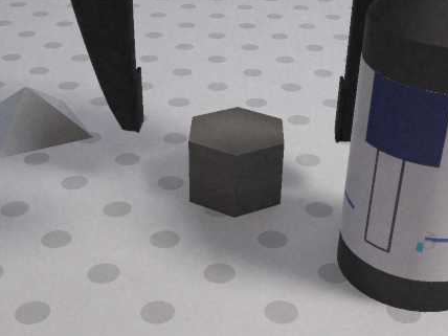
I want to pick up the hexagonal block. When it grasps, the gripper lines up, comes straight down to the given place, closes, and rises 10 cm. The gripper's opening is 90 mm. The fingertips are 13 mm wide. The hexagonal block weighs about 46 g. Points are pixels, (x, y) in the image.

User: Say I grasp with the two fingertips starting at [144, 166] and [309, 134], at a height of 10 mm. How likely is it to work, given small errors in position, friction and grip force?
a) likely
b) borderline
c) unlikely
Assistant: b
